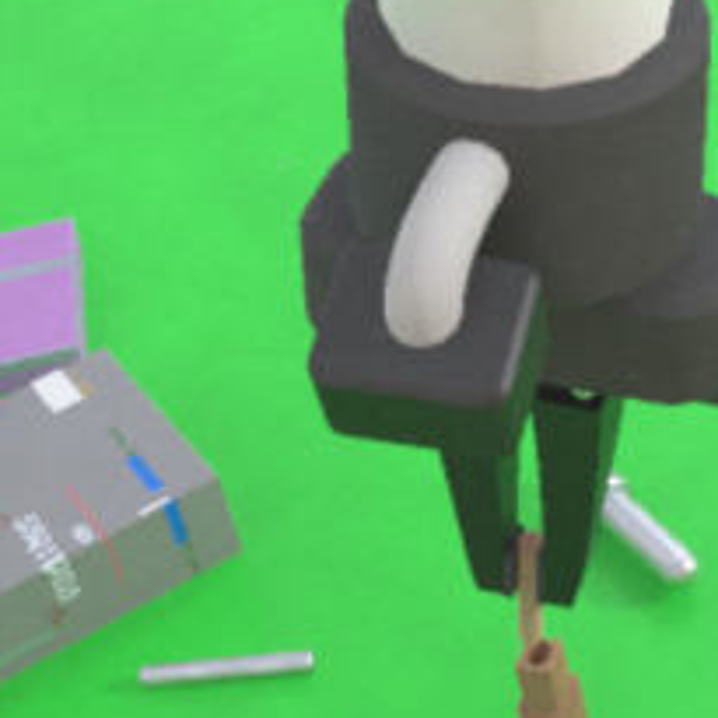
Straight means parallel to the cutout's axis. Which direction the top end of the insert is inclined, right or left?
It is inclined to the right.
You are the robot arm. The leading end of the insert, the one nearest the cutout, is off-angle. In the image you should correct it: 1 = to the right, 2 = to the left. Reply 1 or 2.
1
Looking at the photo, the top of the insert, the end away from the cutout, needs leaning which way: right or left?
left
